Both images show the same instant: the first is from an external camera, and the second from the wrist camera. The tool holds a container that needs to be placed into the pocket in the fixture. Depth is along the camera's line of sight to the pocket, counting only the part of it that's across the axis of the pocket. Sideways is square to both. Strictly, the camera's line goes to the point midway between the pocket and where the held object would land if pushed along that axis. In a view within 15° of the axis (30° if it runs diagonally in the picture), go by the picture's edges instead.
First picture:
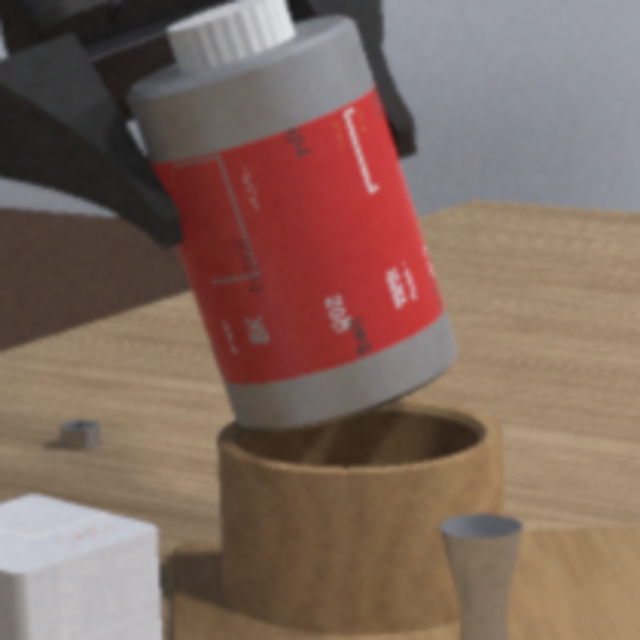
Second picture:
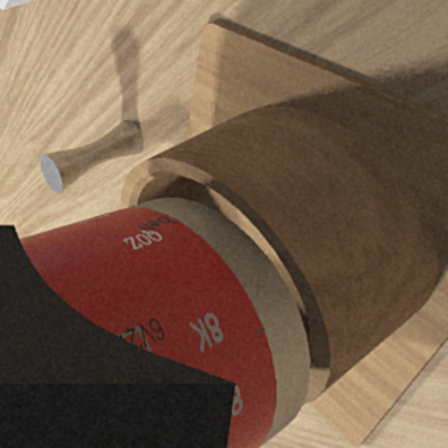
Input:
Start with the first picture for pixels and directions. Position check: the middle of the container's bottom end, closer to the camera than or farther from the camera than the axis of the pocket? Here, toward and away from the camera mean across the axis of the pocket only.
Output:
farther
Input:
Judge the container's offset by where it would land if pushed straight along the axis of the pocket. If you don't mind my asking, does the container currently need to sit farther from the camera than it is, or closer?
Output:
closer
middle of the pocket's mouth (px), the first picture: x=358, y=433
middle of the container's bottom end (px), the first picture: x=347, y=389
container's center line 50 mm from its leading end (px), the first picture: x=292, y=222
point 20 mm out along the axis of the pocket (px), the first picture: x=356, y=363
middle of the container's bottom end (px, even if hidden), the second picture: x=196, y=309
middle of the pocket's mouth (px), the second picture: x=202, y=277
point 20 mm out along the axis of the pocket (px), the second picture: x=151, y=309
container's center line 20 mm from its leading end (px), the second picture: x=145, y=333
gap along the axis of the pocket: 10.6 mm
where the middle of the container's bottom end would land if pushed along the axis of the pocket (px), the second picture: x=223, y=291
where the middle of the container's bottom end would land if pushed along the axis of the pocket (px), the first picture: x=348, y=426
